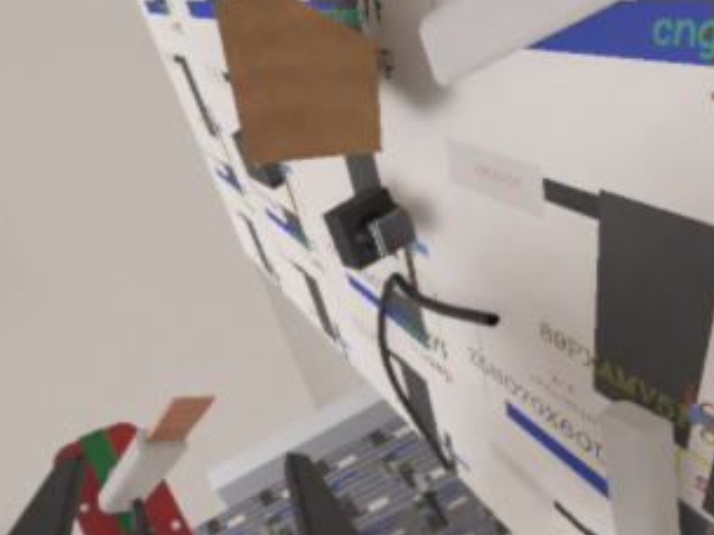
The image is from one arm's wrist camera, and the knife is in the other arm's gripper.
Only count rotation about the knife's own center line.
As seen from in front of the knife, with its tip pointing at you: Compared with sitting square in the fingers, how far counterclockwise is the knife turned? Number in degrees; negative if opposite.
-15

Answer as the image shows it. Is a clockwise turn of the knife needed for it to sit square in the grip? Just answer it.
No

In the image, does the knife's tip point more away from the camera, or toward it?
Toward
